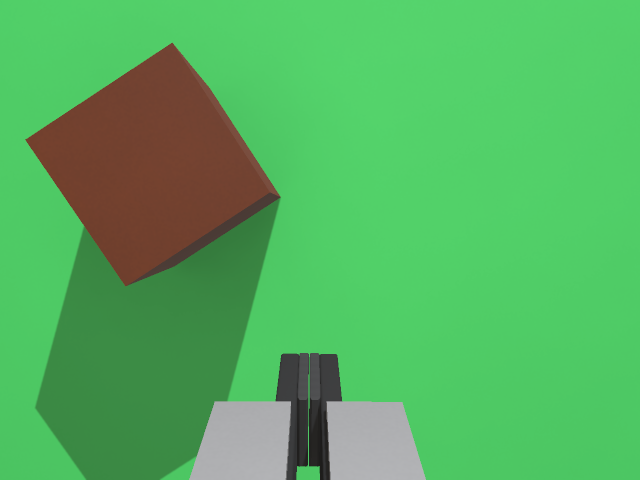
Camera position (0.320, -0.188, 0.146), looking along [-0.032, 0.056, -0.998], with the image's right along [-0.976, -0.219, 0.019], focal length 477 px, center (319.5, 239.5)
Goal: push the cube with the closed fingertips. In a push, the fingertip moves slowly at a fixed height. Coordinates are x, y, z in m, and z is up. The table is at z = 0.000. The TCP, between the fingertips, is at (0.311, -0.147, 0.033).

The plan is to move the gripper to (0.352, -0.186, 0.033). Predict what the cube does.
It slides along with almost no turn.
